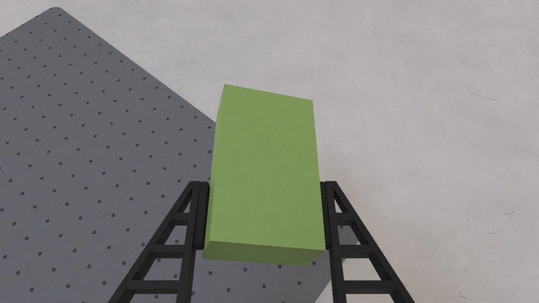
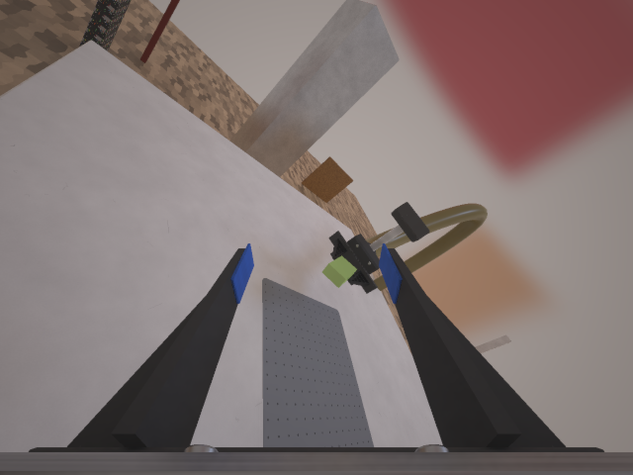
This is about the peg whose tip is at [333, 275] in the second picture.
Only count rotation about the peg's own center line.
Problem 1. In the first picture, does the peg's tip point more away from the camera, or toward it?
Away
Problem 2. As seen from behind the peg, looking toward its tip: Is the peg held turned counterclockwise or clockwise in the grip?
Clockwise
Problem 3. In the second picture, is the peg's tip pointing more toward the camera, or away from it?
Toward
